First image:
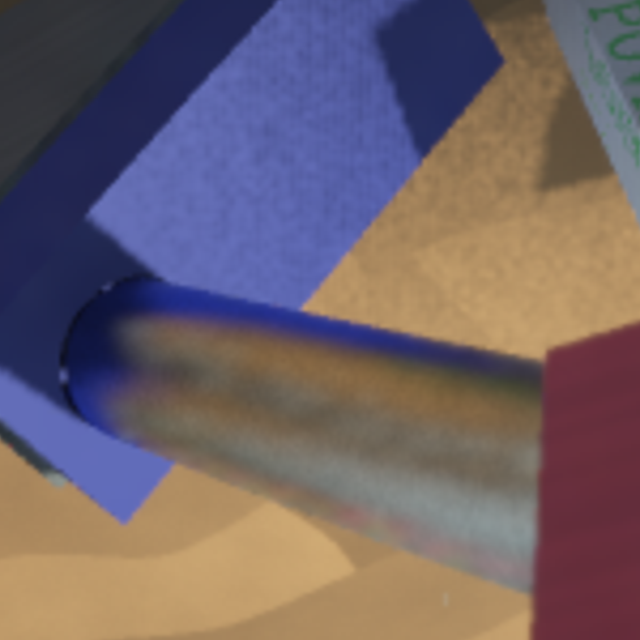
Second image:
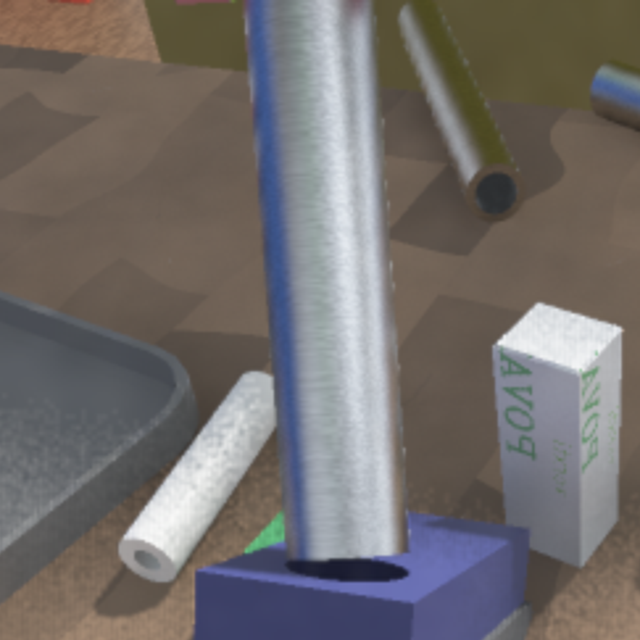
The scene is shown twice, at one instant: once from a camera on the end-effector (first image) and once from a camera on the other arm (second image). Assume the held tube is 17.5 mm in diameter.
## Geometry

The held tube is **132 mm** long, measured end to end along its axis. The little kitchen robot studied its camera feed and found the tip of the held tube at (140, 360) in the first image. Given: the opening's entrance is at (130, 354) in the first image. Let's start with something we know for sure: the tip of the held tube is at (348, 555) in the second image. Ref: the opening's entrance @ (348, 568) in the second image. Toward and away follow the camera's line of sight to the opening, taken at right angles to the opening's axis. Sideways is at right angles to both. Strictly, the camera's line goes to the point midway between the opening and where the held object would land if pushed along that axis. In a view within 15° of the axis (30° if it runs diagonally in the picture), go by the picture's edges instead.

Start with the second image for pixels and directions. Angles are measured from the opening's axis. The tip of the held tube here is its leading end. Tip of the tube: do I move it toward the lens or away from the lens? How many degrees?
Away from the lens, 9°
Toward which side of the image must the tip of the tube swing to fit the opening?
Left
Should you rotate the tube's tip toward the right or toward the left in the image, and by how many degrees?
Toward the left, 7°
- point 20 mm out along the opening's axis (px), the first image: (237, 421)
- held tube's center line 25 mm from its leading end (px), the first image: (268, 399)
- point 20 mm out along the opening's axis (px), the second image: (356, 428)
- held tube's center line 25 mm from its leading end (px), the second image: (336, 377)
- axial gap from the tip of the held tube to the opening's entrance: 1.9 mm
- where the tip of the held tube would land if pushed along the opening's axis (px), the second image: (348, 568)
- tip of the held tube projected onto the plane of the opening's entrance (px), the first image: (130, 354)
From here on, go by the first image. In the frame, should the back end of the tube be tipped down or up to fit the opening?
down
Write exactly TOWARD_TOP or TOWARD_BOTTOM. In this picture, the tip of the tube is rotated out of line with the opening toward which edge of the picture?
TOWARD_BOTTOM
